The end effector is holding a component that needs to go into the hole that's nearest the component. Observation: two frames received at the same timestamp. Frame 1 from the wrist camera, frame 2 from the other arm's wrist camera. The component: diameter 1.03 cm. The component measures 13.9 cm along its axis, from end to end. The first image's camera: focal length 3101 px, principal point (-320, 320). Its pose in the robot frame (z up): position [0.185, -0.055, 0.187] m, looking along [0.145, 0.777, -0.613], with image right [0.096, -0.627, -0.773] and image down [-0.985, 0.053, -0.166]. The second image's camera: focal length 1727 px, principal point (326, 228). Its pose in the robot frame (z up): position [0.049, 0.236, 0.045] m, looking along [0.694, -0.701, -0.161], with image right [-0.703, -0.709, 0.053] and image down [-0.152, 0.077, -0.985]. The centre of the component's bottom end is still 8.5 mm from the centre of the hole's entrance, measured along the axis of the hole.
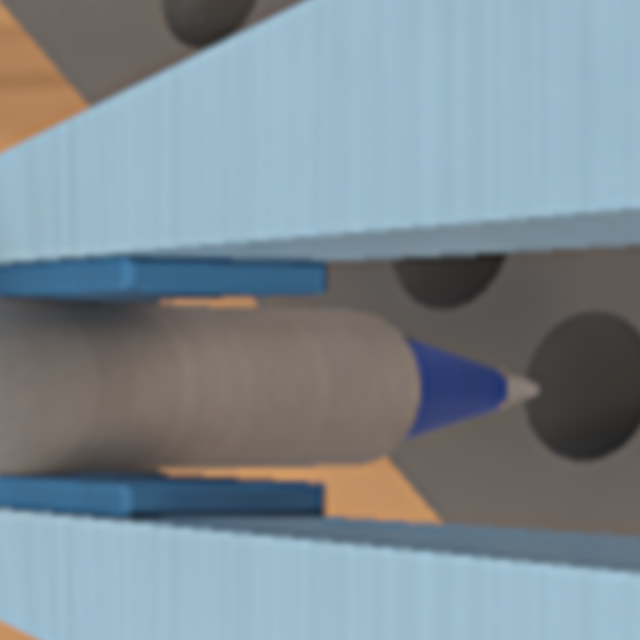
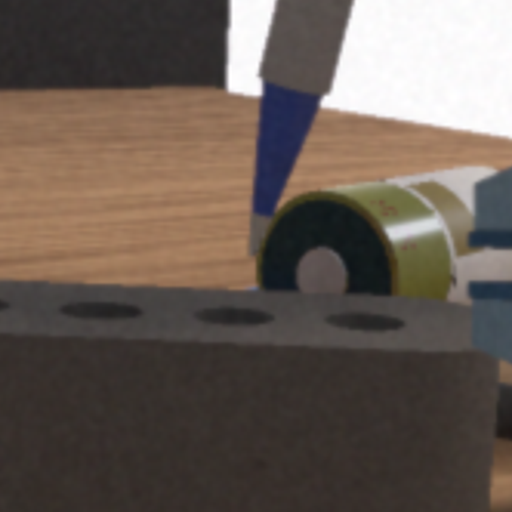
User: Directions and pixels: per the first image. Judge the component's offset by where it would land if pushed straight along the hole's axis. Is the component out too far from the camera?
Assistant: No

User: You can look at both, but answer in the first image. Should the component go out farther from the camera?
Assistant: Yes

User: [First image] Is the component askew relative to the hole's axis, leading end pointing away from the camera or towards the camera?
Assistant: away

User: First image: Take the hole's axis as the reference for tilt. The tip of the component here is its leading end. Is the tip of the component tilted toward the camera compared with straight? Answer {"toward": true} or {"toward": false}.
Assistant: {"toward": false}

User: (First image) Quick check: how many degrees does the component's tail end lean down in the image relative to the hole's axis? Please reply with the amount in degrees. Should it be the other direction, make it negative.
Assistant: +7

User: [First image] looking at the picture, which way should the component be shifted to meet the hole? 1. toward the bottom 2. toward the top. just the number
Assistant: 2

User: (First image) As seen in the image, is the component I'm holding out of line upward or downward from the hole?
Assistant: downward

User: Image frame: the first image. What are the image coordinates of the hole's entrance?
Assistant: (588, 386)

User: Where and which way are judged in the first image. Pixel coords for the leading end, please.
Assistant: (531, 389)

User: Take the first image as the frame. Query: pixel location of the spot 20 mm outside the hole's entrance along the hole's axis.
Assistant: (418, 342)

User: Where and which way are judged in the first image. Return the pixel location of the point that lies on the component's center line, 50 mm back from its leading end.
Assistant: (115, 386)

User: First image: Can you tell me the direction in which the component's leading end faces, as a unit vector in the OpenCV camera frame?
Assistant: [0.70, 0.02, 0.72]

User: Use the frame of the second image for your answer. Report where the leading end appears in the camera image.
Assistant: (251, 255)

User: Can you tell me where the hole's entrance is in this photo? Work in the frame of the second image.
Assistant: (233, 316)

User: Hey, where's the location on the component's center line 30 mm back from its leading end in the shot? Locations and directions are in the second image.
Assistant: (305, 40)

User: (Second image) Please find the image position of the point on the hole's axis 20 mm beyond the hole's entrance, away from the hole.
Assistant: (240, 170)

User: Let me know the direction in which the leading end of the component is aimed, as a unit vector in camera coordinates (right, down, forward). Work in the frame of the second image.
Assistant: [-0.24, 0.95, 0.18]

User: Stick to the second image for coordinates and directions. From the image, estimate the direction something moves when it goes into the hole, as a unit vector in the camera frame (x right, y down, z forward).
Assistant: [-0.05, 0.99, 0.16]

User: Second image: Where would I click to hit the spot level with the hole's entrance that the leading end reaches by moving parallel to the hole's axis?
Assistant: (248, 317)

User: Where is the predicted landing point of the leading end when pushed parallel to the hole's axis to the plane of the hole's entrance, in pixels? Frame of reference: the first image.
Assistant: (601, 407)

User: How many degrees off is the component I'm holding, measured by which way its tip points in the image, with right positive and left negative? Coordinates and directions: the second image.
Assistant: -11°

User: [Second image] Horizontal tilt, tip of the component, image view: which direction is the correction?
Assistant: Right
